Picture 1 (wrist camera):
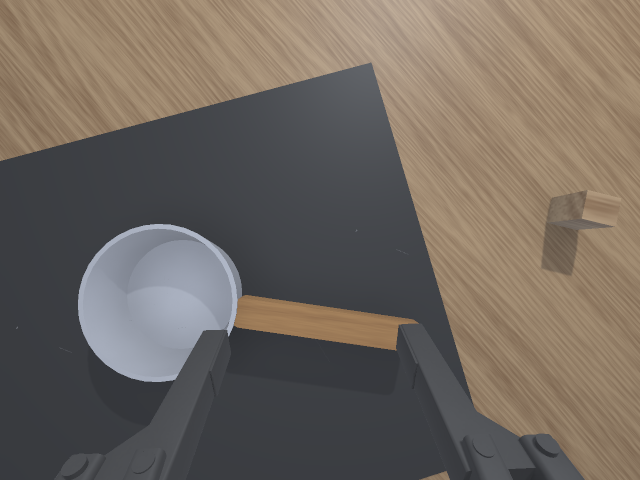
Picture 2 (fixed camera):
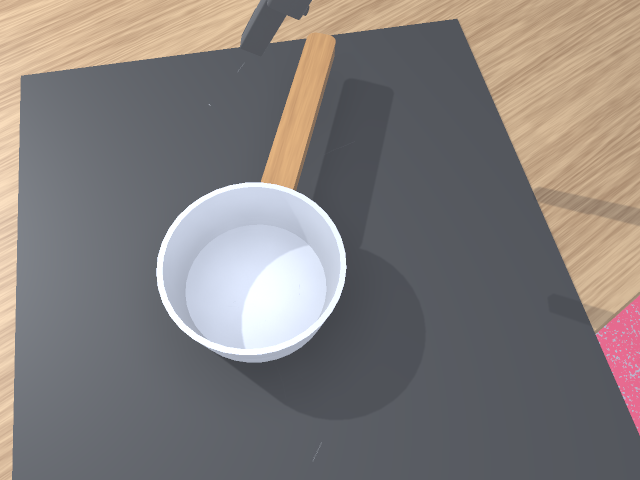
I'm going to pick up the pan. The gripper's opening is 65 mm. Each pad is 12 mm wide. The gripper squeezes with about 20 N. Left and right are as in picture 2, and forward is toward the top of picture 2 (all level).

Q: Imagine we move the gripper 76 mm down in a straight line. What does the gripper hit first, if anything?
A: Nothing
